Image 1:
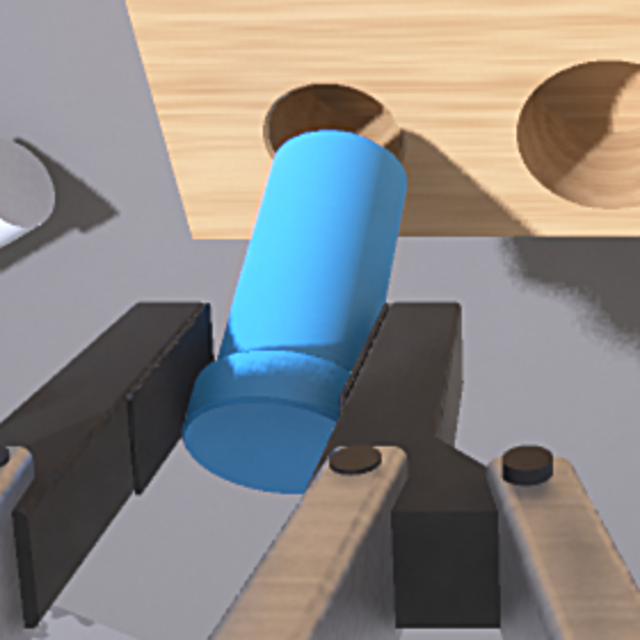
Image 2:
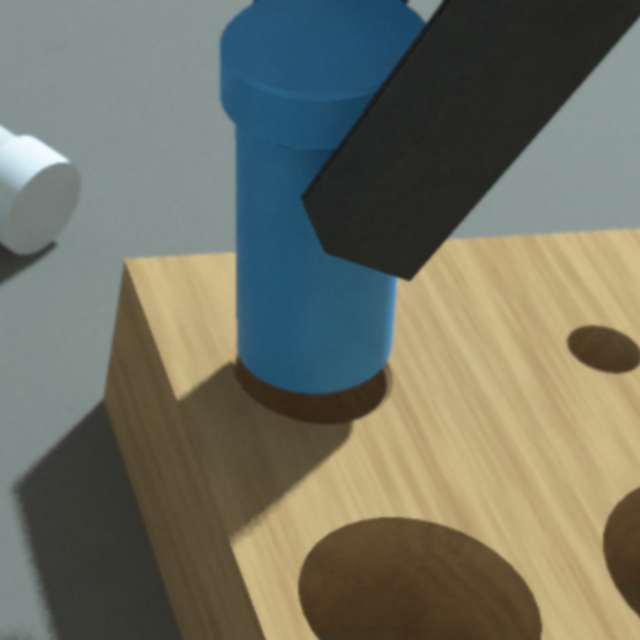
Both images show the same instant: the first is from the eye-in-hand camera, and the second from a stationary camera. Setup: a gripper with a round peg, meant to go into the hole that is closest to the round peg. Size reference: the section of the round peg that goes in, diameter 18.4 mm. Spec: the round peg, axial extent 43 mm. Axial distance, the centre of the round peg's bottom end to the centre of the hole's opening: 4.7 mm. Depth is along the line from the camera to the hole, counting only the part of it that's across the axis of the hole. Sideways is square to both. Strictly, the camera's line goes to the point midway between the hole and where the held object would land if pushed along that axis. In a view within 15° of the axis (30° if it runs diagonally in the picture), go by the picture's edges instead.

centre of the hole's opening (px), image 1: (334,140)
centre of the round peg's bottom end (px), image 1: (342,168)
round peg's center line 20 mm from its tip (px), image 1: (314,286)
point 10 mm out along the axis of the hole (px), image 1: (320,185)
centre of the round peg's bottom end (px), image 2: (313,350)
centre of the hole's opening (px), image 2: (311,369)
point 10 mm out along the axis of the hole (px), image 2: (328,306)
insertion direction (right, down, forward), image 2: [-0.05, 0.71, 0.70]
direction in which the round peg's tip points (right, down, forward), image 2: [0.12, 0.70, 0.71]
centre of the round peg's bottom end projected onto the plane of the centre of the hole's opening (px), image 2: (305,379)
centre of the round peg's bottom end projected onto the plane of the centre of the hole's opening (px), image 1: (348,148)
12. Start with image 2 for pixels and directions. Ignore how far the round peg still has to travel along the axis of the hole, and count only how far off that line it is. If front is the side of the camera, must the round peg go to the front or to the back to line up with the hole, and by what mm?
To the back, 2.2 mm.
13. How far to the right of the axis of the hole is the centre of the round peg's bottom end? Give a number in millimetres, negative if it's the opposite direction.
-0.4
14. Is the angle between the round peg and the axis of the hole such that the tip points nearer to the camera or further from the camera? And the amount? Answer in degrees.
4° further
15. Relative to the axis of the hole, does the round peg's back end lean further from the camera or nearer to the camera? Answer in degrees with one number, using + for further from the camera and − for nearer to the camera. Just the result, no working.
-4
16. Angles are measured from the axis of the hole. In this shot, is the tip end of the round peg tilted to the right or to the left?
It's tilted to the right.
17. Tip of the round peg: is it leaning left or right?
Right.
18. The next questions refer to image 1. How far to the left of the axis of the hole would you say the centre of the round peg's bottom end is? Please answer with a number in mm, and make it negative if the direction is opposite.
-2.1
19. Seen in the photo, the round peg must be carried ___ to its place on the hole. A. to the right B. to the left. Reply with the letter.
B
